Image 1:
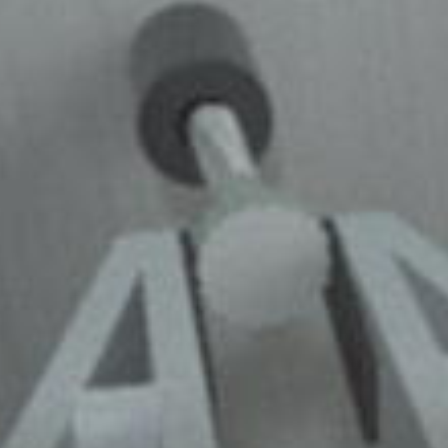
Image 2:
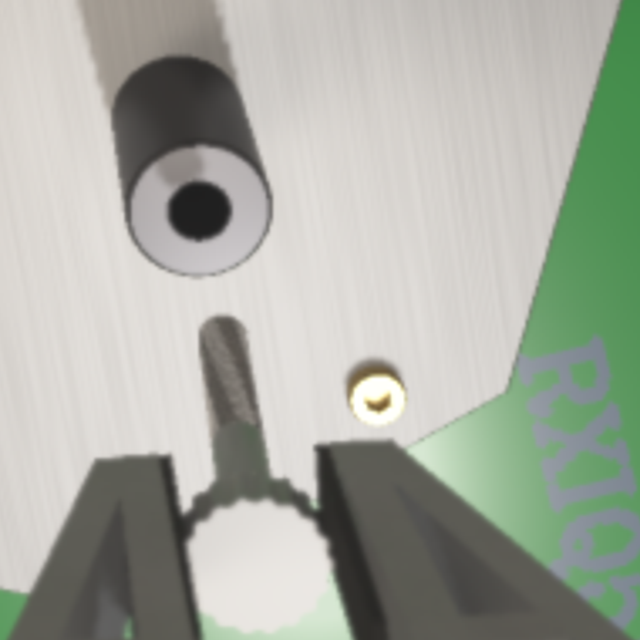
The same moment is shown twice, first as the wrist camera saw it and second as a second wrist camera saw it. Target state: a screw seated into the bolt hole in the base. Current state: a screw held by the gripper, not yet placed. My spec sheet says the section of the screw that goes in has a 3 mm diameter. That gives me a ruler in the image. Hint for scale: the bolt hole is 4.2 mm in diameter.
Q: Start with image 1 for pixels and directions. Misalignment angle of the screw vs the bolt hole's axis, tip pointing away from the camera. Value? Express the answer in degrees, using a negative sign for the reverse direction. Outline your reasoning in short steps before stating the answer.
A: Tip at (212, 125)
20 mm back along its center line: (255, 244)
If it were straight, that would be at (242, 242)
The difference has a component of 4.8 px away from the camera
At about 16.9 px/mm, that's 4.8 / 16.9 = 0.3 mm
Its back end leans asin(0.3 / 20) = 1° that way, so its tip points toward the camera
Final answer: -1
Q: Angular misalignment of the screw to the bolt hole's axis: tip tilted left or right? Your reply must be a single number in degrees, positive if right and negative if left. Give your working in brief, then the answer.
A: Tip at (212, 125)
20 mm back along its center line: (255, 244)
If it were straight, that would be at (242, 242)
The difference has a component of 12.9 px right
At about 18.7 px/mm, that's 12.9 / 18.7 = 0.7 mm
Its back end leans asin(0.7 / 20) = 2° that way, so its tip points left
Final answer: -2
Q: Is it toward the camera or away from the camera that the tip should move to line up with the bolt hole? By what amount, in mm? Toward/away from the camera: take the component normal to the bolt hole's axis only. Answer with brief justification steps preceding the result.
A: Image 1: tip at (212, 125), bolt hole at (205, 125)
Image 2: tip at (222, 336), bolt hole at (199, 211)
Let g be the gap along the axis, d the offset away from image 1's camera, and s the offset to the right in image 1
s ≈ 0.4 mm
In image 1 it looks 0.1 mm out along the axis: 0.33 g + 0.94 d = 0.1
In image 2 it looks 7.3 mm out along the axis: 0.42 g - 0.91 d + 0.02 s = 7.3
Solving: g = 10.0 mm, d = -3.4 mm
Final answer: Away, 3.4 mm
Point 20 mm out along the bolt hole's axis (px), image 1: (232, 231)
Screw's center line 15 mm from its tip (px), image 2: (242, 474)
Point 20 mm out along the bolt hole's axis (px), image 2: (235, 368)
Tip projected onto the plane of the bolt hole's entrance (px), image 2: (205, 260)
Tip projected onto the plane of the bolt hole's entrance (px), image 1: (200, 79)
